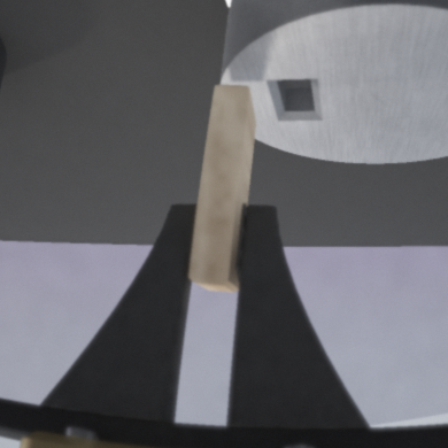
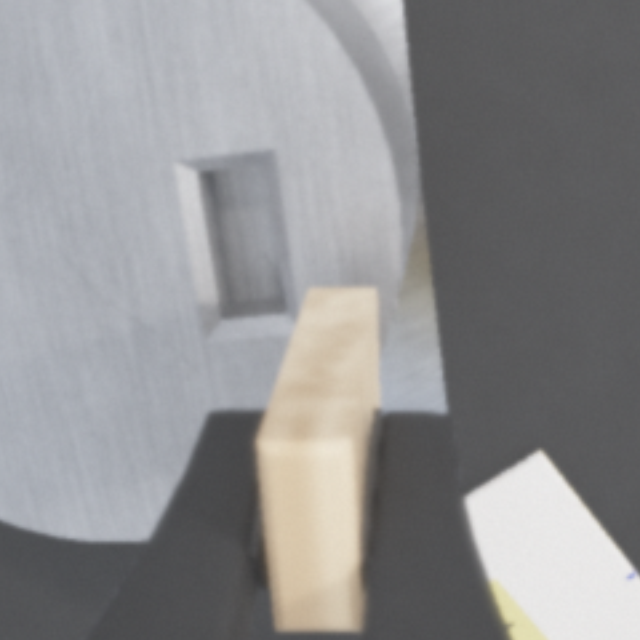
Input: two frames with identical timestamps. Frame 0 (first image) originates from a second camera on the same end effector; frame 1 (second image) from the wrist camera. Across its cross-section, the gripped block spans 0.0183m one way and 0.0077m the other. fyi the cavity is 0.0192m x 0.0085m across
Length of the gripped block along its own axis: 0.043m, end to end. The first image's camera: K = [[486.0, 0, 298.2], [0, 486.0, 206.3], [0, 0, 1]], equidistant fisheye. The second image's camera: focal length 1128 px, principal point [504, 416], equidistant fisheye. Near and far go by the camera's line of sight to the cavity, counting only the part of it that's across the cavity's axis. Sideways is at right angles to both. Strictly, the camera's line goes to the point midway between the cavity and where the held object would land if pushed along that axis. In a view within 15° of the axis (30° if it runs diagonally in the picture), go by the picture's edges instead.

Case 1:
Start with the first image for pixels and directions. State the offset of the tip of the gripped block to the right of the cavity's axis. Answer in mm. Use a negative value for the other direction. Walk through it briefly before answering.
Tip at [237, 102], cavity at [296, 101]
Gap along the axis ≈ 6.6 mm
Pushed straight in, it lands at [239, 77]
Its miss has a component of 58.1 px left
Scale that way ≈ 4.03 px/mm
Offset = 58.1 / 4.03 = 14.4 mm
So: -14.4
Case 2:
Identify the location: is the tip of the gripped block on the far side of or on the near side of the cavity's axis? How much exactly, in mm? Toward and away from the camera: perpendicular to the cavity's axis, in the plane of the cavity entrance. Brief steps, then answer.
The first image: tip at [237, 102], cavity at [296, 101]
The second image: tip at [346, 360], cavity at [238, 248]
Let g be the gap along the axis, d the offset away from the first image's camera, and s the offset to the right in the first image
s ≈ -14.4 mm
In the first image it looks 0.4 mm out along the axis: 0.89 g + 0.46 d + 0.03 s = 0.4
In the second image it looks 2.8 mm out along the axis: 0.34 g - 0.77 d + 0.54 s = 2.8
Solving: g = 6.5 mm, d = -10.8 mm
So: near side, 10.8 mm
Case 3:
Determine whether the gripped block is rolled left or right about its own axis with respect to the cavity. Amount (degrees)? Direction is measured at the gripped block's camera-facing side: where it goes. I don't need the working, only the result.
right, 6°
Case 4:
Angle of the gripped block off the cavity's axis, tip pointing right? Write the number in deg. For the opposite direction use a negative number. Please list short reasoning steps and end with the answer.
Tip at [237, 102]
30 mm back along its center line: [221, 228]
If it were straight, that would be at [228, 228]
The difference has a component of 6.5 px left
At about 4.66 px/mm, that's 6.5 / 4.66 = 1.4 mm
Its tail end leans asin(1.4 / 30) = 3° that way, so its tip points right
So: 3
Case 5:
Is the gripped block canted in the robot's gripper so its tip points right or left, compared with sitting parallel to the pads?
right
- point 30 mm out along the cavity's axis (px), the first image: [292, 214]
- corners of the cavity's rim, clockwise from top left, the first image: [275, 83], [310, 83], [315, 117], [284, 118]
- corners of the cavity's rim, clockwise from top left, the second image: [192, 175], [261, 167], [284, 319], [218, 325]
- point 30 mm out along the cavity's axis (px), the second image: [174, 334]
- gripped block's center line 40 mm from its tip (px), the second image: [313, 528]
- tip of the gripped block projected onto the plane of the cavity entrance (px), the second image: [352, 340]
